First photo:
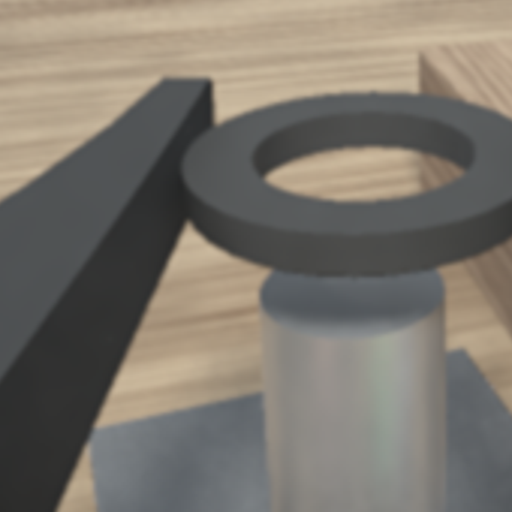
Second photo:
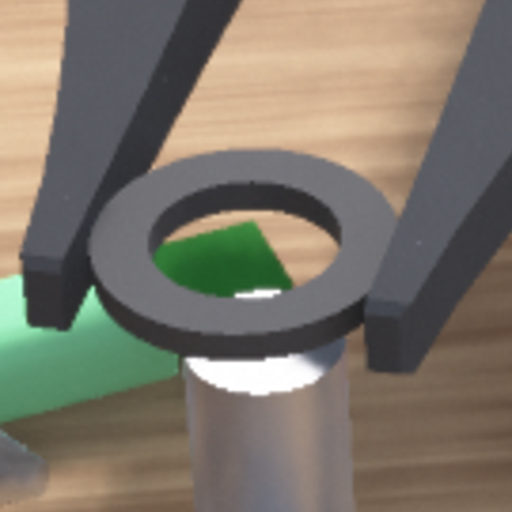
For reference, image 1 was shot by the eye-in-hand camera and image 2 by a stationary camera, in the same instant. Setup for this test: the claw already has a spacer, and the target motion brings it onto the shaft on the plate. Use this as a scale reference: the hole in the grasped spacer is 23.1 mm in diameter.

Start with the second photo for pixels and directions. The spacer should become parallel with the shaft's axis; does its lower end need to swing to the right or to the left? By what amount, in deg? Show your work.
Lower end at (246, 267)
10 mm back along its center line: (242, 201)
If it were straight, that would be at (242, 201)
The difference has a component of 0.0 px to the left
At about 8.47 px/mm, that's 0.0 / 8.47 = 0.0 mm
Its rear end leans asin(0.0 / 10) = 0° that way
=> 0°
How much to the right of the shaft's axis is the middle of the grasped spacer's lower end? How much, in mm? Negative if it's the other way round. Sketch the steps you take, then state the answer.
Lower end at (246, 267), shaft at (264, 341)
Gap along the axis ≈ 11.2 mm
Pushed straight on, it lands at (251, 340)
Its miss has a component of 13.0 px to the left
Scale that way ≈ 8.29 px/mm
Offset = 13.0 / 8.29 = 1.6 mm
=> -1.6
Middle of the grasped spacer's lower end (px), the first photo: (365, 191)
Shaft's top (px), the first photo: (352, 288)
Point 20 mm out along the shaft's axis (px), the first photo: (347, 112)
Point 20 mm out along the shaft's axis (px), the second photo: (256, 211)
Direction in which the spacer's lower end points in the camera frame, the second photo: [-0.02, 0.80, 0.60]
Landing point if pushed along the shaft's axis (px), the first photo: (367, 287)
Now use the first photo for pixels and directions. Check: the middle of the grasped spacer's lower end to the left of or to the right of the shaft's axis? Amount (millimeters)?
1.6 mm right
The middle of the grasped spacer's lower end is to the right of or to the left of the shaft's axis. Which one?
Right
